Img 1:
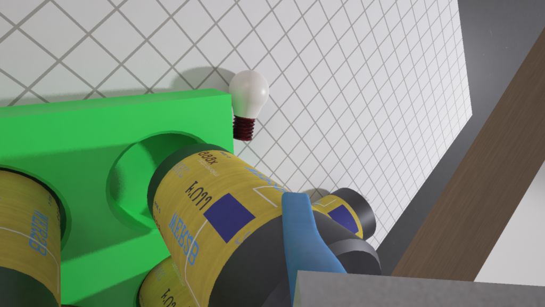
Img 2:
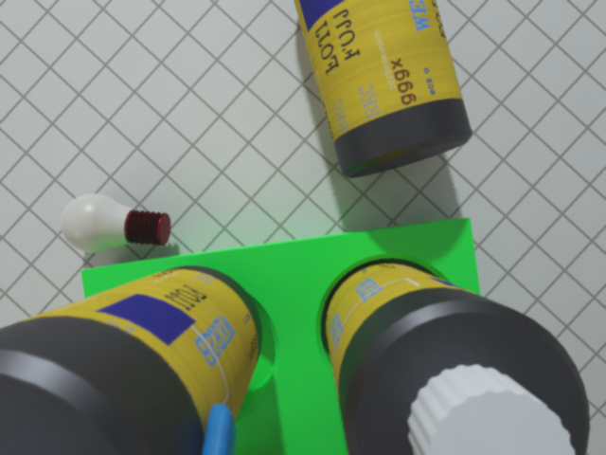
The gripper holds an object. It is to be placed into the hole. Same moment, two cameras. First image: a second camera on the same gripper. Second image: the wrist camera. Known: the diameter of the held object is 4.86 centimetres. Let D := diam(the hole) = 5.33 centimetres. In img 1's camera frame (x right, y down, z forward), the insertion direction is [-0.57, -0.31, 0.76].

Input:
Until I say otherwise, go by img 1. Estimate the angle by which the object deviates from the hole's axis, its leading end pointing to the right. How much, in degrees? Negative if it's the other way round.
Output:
+1

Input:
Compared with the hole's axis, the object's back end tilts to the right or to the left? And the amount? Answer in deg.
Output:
Left, 1°

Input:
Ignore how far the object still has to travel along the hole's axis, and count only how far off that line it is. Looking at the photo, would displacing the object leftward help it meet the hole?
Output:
Yes

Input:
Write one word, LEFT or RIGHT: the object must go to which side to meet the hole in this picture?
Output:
LEFT
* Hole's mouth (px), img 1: [169, 184]
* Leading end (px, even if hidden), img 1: [197, 188]
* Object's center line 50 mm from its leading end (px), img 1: [245, 241]
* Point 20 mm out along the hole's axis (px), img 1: [182, 201]
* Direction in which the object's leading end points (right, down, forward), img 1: [-0.56, -0.30, 0.78]
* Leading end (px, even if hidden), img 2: [194, 333]
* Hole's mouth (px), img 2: [204, 353]
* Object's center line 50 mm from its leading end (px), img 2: [128, 397]
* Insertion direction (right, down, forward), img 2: [0.01, -0.01, 1.00]
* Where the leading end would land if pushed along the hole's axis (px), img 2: [202, 325]
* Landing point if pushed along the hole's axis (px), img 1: [189, 180]

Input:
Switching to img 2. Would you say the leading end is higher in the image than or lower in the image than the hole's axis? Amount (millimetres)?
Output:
Higher, 10.7 mm

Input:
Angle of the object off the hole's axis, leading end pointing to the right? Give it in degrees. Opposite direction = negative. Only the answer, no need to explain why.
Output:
+1
